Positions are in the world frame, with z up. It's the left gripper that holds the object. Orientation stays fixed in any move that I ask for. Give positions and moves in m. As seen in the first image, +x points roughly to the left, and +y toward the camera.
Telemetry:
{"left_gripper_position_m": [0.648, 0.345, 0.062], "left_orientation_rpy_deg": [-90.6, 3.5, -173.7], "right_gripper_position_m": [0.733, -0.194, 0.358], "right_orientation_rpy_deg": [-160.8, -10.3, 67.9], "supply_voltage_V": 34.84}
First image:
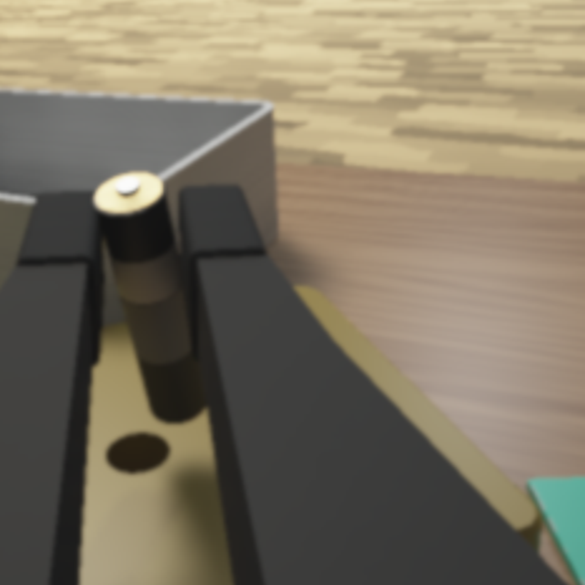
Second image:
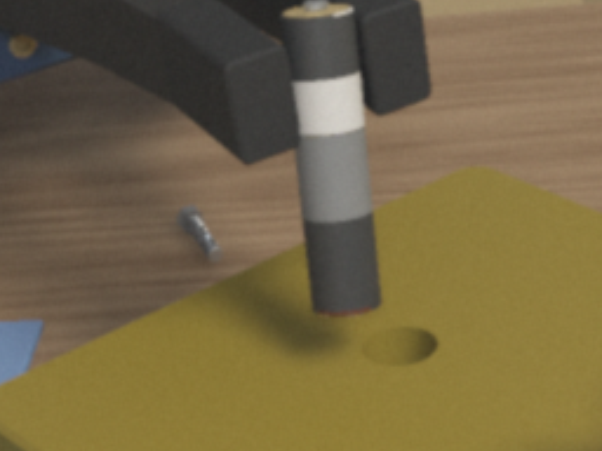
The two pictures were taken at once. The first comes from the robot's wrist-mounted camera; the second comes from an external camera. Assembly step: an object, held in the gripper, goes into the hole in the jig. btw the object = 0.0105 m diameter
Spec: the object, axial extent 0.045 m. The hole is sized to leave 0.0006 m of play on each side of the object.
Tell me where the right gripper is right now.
[0.733, -0.194, 0.358]
